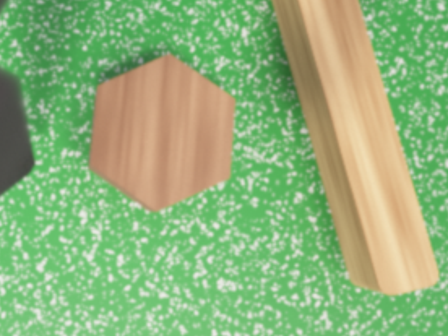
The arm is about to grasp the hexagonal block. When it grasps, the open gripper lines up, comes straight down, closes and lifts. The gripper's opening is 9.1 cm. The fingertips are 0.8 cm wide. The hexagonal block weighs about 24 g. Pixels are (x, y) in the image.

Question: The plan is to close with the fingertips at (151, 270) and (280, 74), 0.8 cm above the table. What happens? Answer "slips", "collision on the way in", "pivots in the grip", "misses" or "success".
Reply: slips
